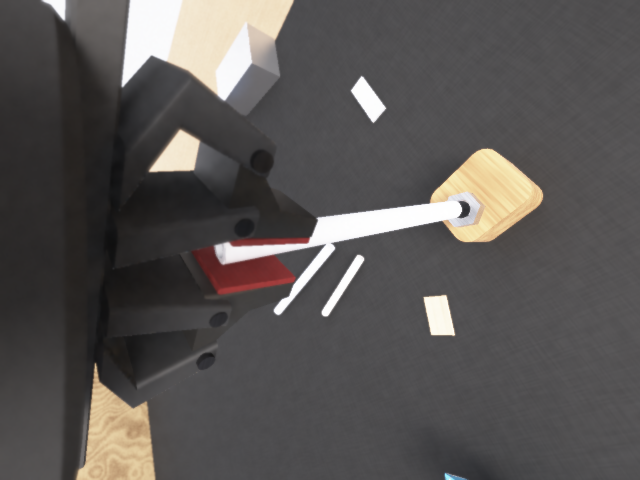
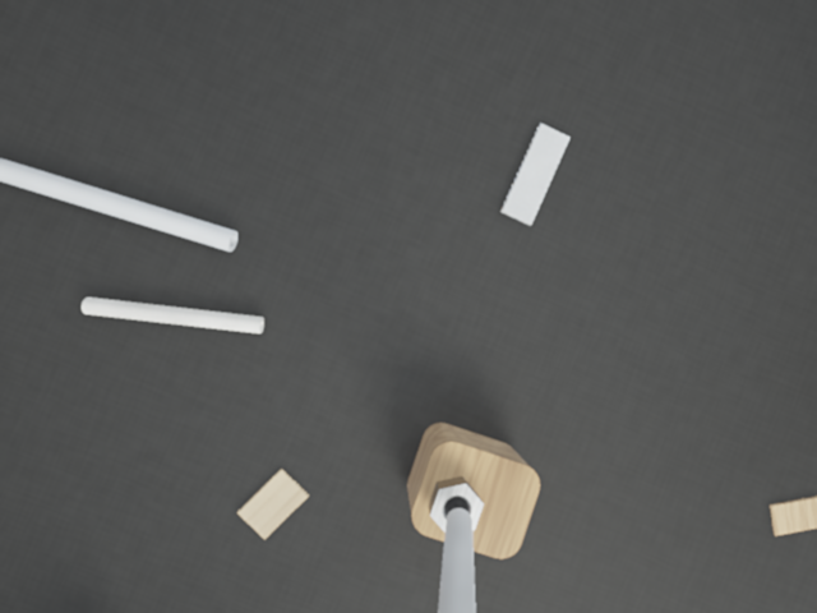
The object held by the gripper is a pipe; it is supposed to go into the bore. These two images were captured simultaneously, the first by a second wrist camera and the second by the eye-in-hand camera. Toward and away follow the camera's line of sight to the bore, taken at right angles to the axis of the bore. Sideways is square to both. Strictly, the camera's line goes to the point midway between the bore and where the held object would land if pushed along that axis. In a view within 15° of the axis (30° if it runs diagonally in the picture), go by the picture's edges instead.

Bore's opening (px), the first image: x=460, y=209
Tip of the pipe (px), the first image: x=453, y=209
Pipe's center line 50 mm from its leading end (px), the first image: x=397, y=218
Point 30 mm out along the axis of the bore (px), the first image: x=437, y=205
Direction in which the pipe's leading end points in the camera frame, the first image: [0.78, -0.13, 0.62]
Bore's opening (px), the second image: x=457, y=509
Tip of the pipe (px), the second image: x=459, y=521
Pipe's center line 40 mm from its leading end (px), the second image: x=457, y=583
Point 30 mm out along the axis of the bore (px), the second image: x=472, y=549
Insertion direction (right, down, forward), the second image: [-0.06, 0.01, 1.00]
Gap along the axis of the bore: 9.9 mm
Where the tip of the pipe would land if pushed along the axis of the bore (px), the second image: x=455, y=510
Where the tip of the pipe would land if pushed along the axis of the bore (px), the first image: x=459, y=210

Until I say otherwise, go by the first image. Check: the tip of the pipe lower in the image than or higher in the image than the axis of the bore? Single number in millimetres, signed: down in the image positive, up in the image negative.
0.8

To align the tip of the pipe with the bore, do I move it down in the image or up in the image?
Up

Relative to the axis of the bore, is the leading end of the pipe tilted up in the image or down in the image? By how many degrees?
Up, 10 degrees

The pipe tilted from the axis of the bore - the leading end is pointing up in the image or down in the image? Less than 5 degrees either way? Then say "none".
Up

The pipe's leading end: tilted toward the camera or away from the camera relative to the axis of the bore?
Toward

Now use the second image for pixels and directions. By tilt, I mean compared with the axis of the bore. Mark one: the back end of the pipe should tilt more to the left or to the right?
right
